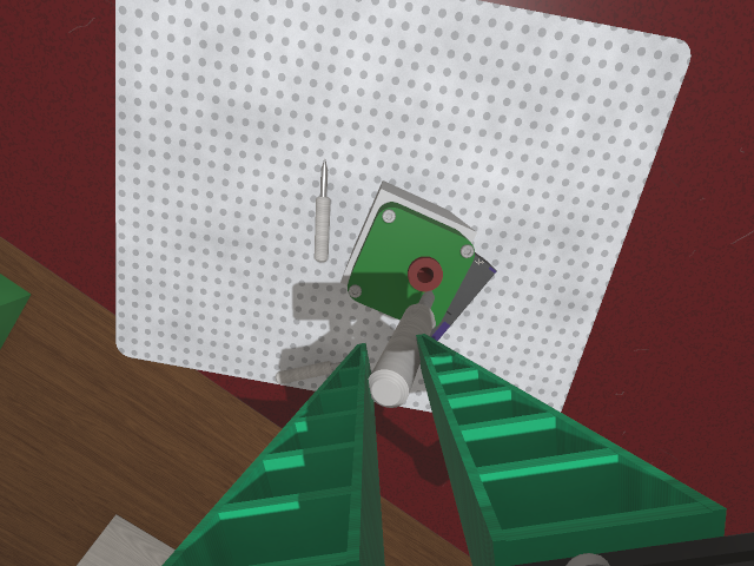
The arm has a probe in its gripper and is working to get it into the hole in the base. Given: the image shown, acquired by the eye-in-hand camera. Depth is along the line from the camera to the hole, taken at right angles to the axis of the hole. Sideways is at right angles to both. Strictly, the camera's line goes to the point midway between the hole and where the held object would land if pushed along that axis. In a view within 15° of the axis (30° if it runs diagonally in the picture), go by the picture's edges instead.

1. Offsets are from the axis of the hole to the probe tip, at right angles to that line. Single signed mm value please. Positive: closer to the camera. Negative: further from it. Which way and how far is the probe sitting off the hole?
-2
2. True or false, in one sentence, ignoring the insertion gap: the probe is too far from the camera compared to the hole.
True, it is too far from the camera.
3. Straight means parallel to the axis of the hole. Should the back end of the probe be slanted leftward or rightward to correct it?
It should be slanted rightward.
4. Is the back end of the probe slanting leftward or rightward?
It slants leftward.
